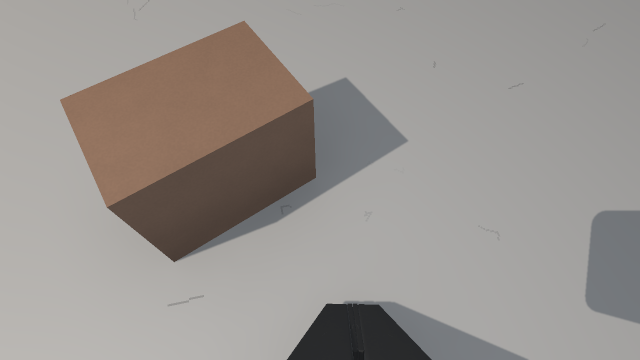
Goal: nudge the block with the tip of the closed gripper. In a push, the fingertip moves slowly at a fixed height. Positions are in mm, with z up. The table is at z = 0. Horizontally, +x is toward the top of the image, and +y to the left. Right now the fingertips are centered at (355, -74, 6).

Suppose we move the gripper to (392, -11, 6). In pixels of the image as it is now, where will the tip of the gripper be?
(190, 213)

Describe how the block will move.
It slides, and turns clockwise by about 25° (seen from above).

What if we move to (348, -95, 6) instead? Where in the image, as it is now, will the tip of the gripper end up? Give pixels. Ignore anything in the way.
(415, 331)

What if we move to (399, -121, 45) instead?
(505, 143)
